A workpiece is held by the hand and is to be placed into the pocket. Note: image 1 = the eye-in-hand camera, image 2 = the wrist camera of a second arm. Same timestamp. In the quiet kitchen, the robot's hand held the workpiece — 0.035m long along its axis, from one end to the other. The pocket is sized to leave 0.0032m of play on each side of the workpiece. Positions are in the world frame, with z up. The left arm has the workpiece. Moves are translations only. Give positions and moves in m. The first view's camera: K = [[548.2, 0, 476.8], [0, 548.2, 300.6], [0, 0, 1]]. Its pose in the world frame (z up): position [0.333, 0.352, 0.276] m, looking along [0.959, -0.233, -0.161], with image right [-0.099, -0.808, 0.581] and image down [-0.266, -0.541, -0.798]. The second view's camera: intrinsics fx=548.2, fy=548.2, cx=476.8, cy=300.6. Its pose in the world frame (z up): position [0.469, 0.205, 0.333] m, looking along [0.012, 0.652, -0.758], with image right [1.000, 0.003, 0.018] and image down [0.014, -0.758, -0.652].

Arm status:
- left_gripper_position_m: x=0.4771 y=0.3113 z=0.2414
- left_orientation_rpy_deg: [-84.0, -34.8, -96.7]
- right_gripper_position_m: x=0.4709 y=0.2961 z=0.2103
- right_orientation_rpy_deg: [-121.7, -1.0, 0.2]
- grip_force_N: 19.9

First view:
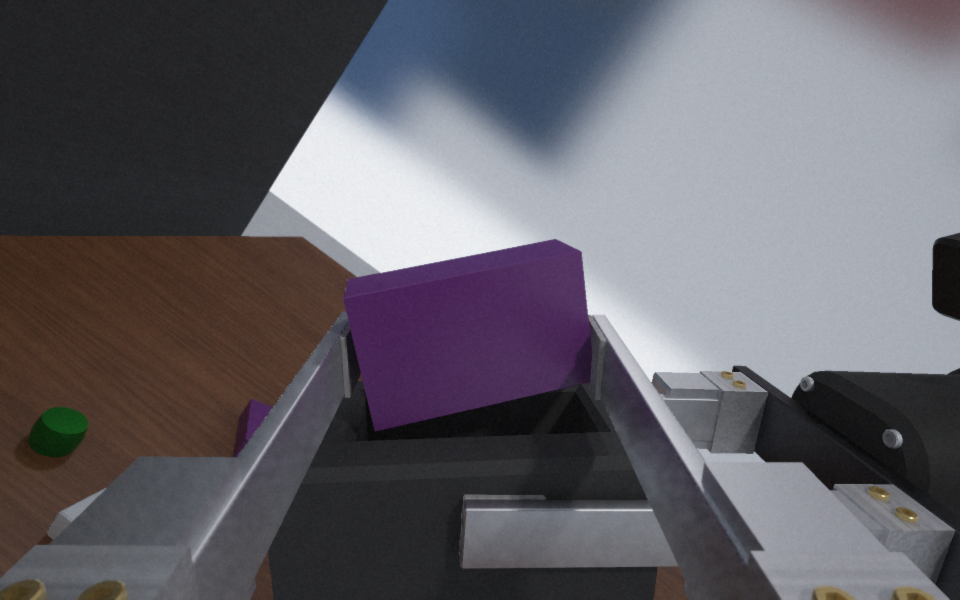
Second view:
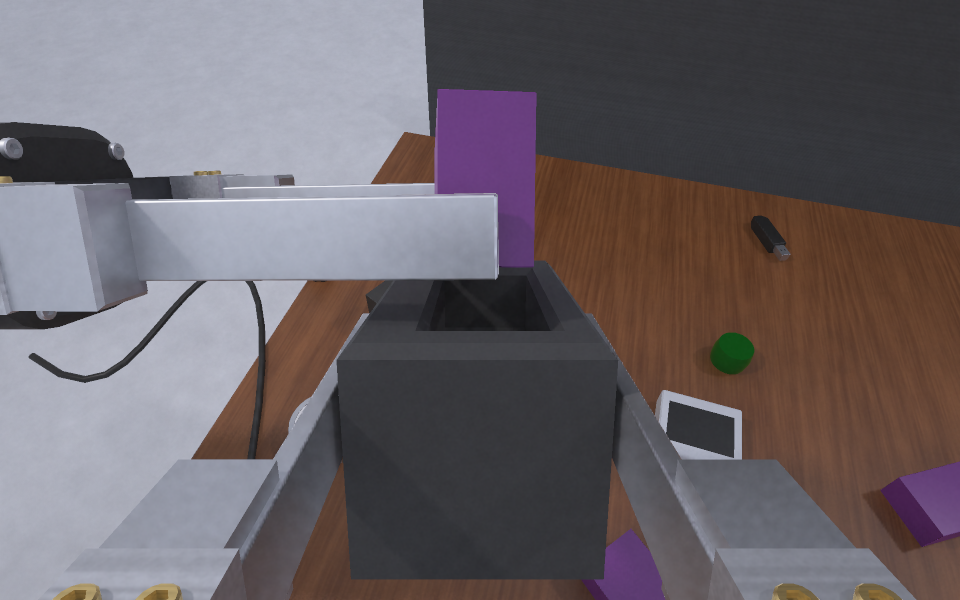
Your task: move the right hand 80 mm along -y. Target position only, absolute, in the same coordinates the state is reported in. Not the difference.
x=0.4709 y=0.2161 z=0.2103
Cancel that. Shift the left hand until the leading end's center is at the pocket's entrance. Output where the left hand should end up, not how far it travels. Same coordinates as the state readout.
x=0.4805 y=0.3079 z=0.2349
